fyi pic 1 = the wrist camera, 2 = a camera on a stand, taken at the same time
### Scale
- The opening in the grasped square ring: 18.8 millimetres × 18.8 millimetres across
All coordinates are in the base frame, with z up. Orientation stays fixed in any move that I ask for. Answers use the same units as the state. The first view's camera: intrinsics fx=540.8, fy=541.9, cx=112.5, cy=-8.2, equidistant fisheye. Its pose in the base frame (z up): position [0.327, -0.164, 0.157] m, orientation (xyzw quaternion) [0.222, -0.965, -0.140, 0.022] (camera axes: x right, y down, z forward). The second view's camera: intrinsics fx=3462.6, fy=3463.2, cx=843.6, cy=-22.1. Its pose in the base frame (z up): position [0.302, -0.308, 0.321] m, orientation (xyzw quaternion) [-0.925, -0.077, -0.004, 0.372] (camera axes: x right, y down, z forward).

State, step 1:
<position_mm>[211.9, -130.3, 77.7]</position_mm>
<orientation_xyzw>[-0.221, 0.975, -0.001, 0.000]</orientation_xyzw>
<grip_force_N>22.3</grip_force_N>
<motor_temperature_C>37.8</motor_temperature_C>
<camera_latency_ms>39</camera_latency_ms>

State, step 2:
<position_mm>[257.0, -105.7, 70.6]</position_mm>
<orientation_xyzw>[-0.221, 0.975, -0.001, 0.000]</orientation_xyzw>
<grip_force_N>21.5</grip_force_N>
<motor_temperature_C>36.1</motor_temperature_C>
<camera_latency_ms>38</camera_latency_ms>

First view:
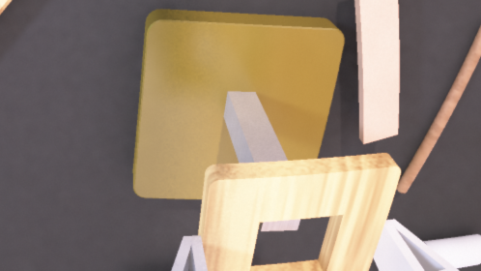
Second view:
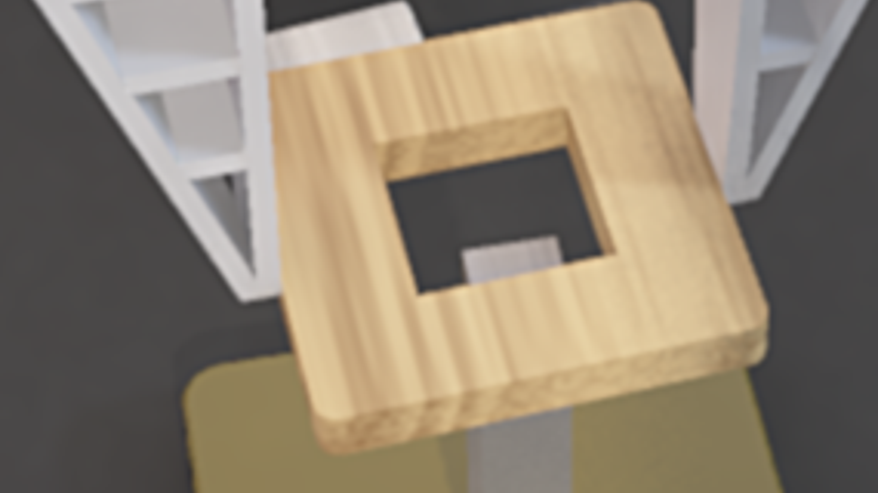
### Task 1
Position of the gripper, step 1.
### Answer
[211.9, -130.3, 77.7]
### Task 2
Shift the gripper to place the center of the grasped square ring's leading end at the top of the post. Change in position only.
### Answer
[2.8, -2.9, -2.1]
